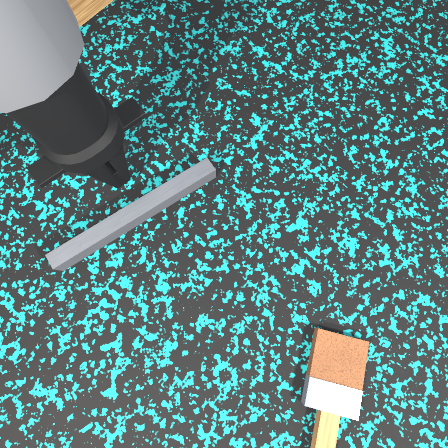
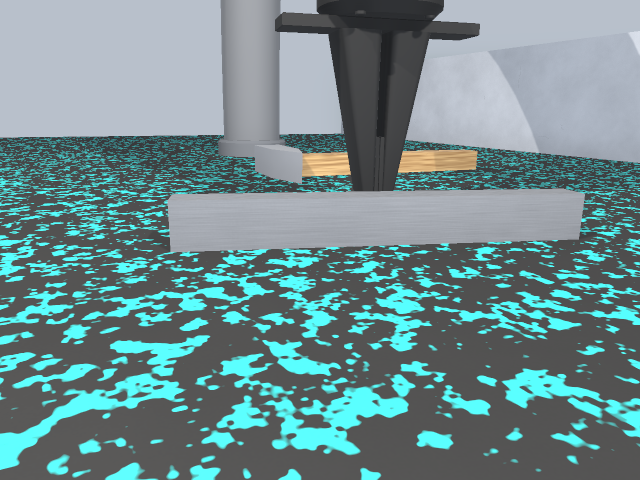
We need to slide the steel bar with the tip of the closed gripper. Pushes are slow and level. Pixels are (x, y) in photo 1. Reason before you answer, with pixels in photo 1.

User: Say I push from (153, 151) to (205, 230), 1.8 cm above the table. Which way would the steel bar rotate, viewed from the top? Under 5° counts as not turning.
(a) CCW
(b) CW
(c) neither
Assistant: Center of mass: (136, 213)
Looking along the push, its line passes 5.1 cm left of the center of mass.
Pushing on the left turns it clockwise.
Answer: b
